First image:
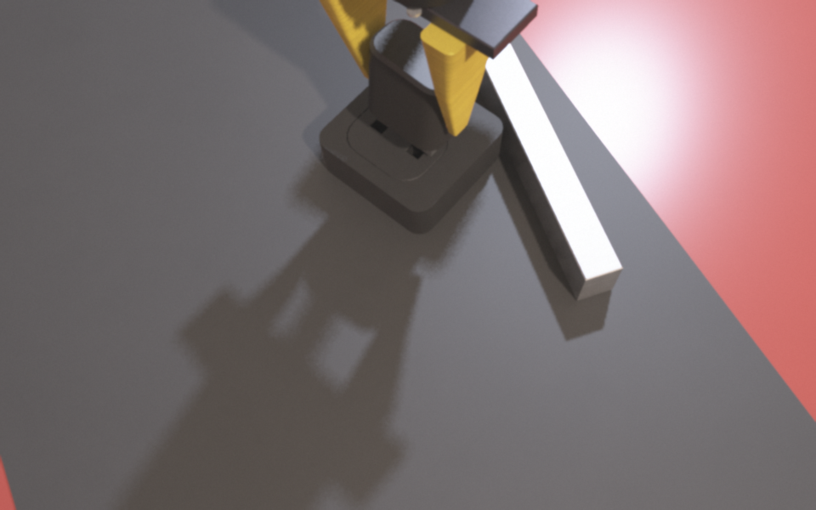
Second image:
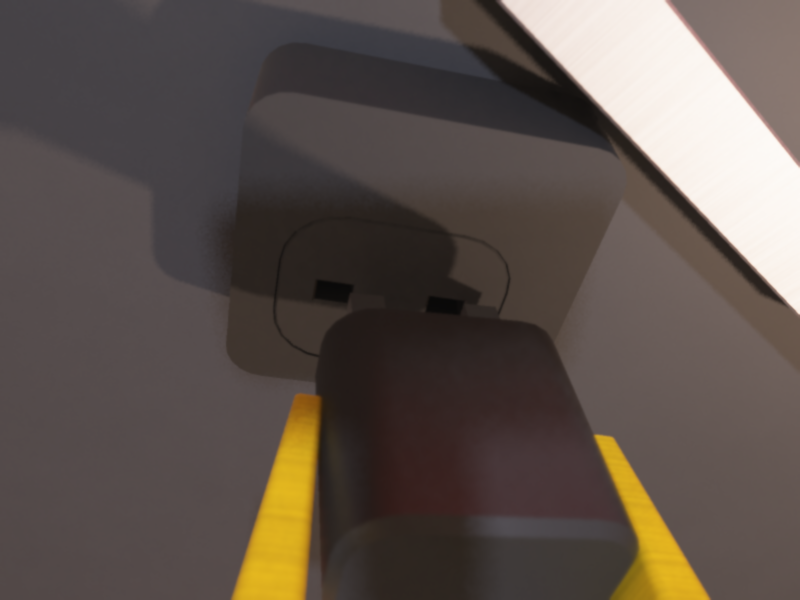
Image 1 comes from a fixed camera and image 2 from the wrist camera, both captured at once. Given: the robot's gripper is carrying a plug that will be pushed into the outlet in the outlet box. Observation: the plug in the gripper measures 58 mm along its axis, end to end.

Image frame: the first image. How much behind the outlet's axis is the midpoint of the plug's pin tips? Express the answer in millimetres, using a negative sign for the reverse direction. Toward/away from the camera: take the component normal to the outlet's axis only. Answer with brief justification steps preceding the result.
The first image: leading end at (409, 136), outlet at (397, 138)
The second image: leading end at (421, 306), outlet at (389, 301)
Let g be the gap along the axis, d the offset away from the first image's camera, and s the offset to the right in the first image
s ≈ 5.9 mm
In the first image it looks 0.4 mm out along the axis: 0.56 g + 0.83 d - 0.01 s = 0.4
In the second image it looks 1.2 mm out along the axis: 0.64 g - 0.66 d - 0.39 s = 1.2
Solving: g = 3.6 mm, d = -1.9 mm
Answer: -1.9
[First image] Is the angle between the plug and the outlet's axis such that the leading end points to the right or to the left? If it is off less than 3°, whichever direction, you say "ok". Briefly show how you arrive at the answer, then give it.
Leading end at (409, 136)
50 mm back along its center line: (418, 66)
If it were straight, that would be at (406, 65)
The difference has a component of 11.5 px to the right
At about 2.49 px/mm, that's 11.5 / 2.49 = 4.6 mm
Its rear end leans asin(4.6 / 50) = 5° that way, so its leading end points to the left
Answer: Left
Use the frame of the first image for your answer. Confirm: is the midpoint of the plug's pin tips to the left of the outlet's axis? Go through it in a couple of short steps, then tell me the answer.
Leading end at (409, 136), outlet at (397, 138)
Gap along the axis ≈ 3.6 mm
Pushed straight in, it lands at (410, 141)
Its miss has a component of 12.7 px to the right
Scale that way ≈ 2.16 px/mm
Offset = 12.7 / 2.16 = 5.9 mm
Answer: No
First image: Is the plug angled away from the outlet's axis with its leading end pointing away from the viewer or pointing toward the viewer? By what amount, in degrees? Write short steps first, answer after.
If it were straight, the plug would be seen about 34° from end-on
It's seen about 34° from end-on
Its rear end leans 34 - 34 = 0°
Answer: 0°
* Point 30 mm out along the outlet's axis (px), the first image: (394, 98)
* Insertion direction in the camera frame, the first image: [0.03, 0.44, 0.90]
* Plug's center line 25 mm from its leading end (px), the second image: (442, 400)
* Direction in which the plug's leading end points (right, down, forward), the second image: [-0.11, -0.61, 0.79]
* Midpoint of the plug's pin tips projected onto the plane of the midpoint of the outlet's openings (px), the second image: (420, 294)
